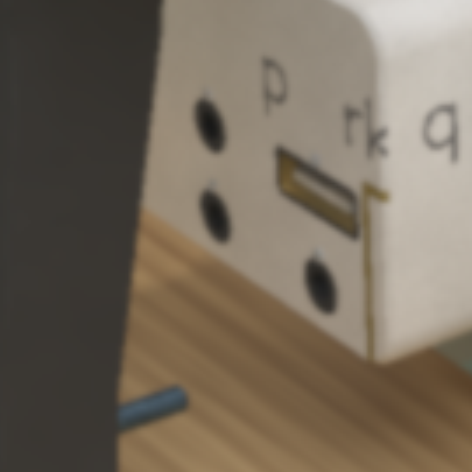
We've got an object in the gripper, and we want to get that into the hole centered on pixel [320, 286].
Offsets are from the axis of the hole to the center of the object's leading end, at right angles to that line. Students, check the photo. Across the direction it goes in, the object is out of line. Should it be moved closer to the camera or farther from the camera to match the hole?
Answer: Closer

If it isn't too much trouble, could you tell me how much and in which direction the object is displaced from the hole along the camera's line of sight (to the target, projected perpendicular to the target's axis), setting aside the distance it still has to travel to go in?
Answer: 4.9 mm away from the camera

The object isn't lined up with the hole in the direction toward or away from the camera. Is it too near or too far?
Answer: Too far

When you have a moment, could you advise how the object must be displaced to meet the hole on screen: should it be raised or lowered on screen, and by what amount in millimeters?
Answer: Raised, 7.9 mm

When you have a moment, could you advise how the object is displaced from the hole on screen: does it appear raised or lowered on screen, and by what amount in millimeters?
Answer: Lowered, 7.9 mm

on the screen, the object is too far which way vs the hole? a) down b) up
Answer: a
